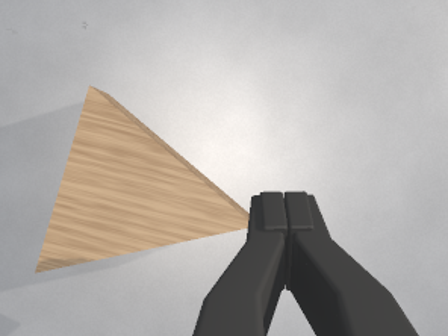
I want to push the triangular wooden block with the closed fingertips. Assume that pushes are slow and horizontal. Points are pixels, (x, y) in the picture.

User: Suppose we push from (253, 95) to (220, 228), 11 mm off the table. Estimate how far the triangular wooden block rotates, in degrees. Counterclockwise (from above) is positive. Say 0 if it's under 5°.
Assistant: -46
